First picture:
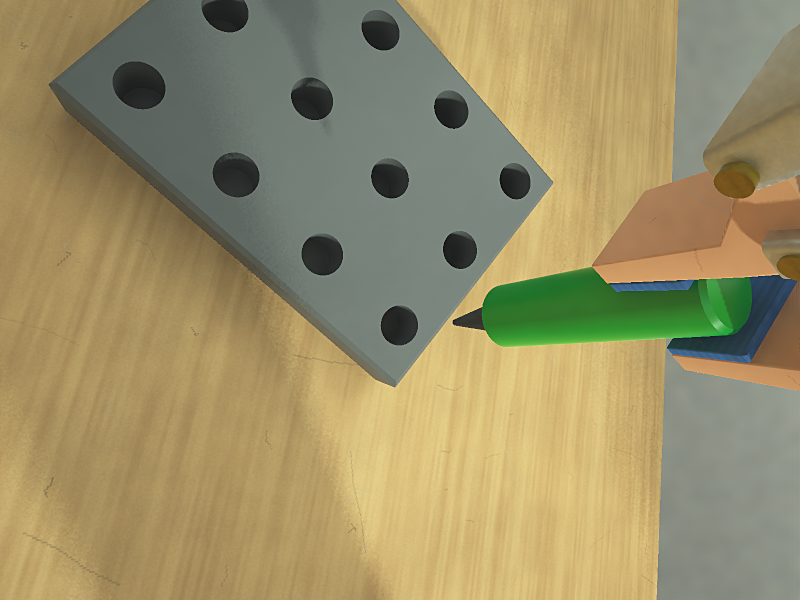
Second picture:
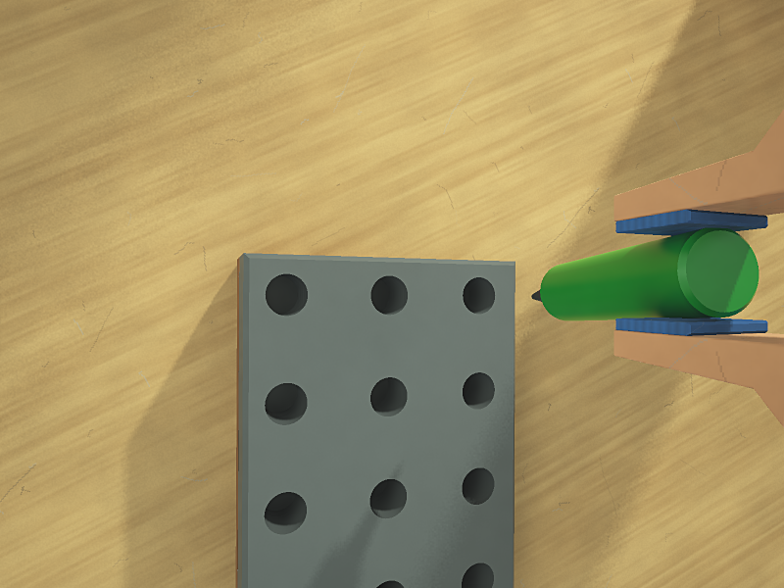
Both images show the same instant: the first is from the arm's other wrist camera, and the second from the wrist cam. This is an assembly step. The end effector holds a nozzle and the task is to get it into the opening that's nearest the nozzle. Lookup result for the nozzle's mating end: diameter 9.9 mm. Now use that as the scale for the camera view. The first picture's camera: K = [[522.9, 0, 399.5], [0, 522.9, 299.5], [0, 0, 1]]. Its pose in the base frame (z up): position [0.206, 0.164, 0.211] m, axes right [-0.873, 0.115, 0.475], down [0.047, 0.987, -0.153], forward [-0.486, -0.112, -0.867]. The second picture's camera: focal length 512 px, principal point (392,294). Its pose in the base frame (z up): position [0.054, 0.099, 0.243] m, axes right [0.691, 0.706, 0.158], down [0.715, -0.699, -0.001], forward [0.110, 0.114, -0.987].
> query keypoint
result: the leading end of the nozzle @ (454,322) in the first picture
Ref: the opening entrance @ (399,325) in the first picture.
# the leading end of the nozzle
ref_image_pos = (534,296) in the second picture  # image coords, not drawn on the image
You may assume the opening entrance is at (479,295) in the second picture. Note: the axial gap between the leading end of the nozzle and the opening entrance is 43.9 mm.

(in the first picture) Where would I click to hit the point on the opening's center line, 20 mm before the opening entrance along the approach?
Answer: (419,327)

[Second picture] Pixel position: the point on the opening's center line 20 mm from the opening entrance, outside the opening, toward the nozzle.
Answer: (504,295)

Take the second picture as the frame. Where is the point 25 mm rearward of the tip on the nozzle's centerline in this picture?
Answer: (569,291)

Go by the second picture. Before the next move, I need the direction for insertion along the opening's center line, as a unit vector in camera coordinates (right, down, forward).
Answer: [-0.34, 0.00, 0.94]

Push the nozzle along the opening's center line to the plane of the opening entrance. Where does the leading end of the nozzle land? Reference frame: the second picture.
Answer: (472,296)

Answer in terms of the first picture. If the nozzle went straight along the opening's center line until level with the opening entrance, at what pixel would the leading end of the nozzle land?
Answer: (404,319)

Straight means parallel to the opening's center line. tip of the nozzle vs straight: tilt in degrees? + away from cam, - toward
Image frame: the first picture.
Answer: -9°

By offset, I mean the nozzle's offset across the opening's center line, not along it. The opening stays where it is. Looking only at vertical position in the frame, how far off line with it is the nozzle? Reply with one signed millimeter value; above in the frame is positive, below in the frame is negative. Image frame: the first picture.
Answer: +3 mm

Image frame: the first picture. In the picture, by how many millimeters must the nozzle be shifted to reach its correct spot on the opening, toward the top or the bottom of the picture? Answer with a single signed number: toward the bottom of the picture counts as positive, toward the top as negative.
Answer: +3 mm

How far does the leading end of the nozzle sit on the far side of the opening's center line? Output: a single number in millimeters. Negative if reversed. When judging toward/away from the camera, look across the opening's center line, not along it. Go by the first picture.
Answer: 2

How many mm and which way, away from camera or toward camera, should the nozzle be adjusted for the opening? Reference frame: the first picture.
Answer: 2 mm toward the camera.

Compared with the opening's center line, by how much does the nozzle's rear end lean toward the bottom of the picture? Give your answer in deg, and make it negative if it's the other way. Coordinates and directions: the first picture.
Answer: -7
